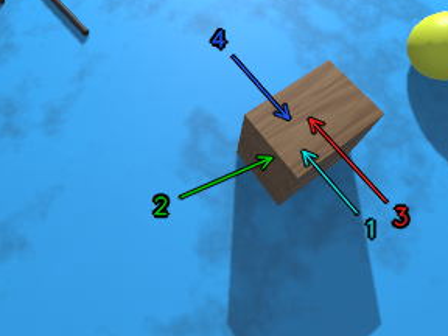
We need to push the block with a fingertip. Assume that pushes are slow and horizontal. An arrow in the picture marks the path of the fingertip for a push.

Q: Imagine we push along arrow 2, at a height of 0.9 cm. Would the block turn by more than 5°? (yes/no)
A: no
